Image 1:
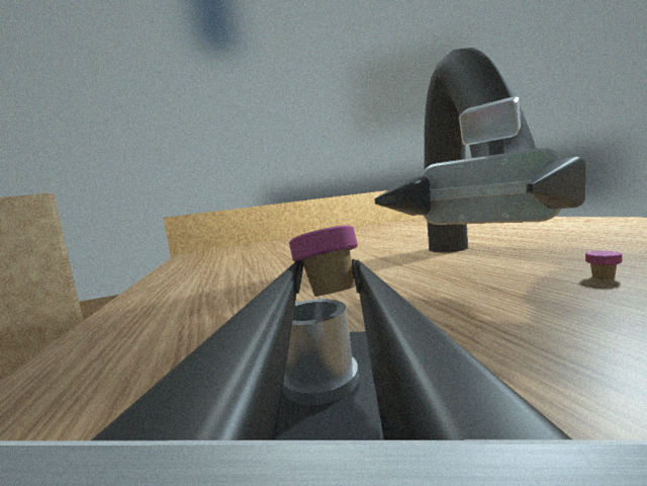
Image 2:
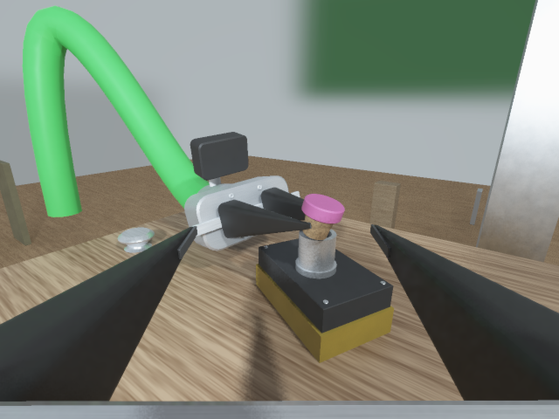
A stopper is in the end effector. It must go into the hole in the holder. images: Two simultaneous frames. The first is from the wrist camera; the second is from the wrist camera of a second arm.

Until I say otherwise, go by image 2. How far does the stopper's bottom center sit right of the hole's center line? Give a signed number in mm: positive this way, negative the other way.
-2.4
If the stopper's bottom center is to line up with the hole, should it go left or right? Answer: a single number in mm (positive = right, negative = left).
2.4
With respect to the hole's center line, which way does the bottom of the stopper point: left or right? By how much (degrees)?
left, 14°
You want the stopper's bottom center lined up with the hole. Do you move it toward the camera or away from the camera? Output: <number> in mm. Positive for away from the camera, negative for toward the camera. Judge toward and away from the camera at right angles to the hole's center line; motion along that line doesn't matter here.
13.1
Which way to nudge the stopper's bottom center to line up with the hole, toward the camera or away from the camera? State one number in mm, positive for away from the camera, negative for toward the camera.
13.1
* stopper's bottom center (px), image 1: (334,291)
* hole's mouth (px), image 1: (310,310)
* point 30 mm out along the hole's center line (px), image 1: (301,241)
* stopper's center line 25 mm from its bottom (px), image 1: (321,238)
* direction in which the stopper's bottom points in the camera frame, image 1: [0.23, 0.97, -0.10]
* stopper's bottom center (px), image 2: (314,233)
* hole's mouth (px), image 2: (317,233)
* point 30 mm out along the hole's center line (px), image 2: (319,197)
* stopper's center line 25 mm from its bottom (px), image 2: (324,204)
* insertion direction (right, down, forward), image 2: [-0.01, 0.95, 0.32]
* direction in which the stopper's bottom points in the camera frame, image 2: [-0.24, 0.88, 0.41]
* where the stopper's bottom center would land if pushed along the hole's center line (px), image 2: (314,239)
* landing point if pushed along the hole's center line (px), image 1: (335,301)
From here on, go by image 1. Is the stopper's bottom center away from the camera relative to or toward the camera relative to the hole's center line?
away
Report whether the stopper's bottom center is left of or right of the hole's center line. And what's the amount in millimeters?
right, 11.4 mm
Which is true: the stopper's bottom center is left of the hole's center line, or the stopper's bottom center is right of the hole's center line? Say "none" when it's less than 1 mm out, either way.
right
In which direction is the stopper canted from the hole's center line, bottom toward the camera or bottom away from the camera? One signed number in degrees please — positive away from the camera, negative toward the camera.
-13
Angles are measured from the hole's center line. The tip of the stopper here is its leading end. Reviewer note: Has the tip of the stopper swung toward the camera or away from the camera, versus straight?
The tip has swung 13° toward the camera.
